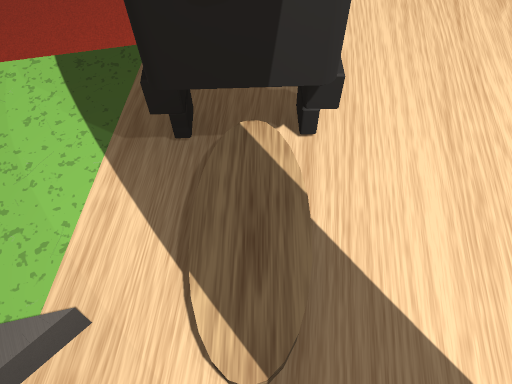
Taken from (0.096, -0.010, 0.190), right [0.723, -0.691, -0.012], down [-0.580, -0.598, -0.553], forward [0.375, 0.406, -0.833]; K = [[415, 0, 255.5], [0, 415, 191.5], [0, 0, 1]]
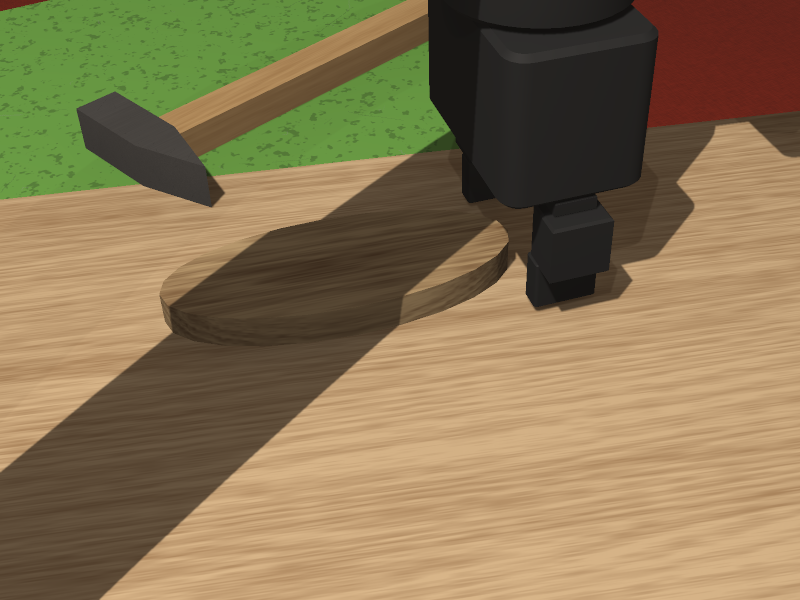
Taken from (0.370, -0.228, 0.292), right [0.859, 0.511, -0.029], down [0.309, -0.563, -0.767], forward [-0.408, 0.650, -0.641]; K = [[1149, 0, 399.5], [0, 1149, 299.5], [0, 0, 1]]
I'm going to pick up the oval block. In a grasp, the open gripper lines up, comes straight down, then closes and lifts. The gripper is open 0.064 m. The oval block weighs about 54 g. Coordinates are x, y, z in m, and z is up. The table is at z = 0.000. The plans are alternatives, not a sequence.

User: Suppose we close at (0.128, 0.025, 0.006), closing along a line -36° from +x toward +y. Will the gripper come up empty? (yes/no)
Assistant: no

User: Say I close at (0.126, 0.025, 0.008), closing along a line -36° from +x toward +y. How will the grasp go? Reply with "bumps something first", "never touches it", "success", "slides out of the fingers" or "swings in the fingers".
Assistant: success

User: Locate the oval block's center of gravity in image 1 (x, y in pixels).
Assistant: (251, 233)

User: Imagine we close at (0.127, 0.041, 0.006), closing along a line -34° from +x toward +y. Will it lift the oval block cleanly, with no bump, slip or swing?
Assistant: No.

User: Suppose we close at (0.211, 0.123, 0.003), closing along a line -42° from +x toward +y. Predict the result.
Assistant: A finger catches its edge, and pushes it aside.

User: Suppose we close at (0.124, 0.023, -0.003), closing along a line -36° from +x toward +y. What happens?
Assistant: A finger hits the table on the way in.

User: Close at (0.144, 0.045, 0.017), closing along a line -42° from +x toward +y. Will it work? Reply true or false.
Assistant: false

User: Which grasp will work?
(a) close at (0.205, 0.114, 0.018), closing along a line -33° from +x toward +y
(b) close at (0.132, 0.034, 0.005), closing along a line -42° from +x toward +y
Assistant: (b)

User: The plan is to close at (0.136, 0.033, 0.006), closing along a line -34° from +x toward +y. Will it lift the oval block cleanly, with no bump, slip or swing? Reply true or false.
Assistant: true

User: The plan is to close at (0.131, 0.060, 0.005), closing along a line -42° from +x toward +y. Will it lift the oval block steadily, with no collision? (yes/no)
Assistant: no
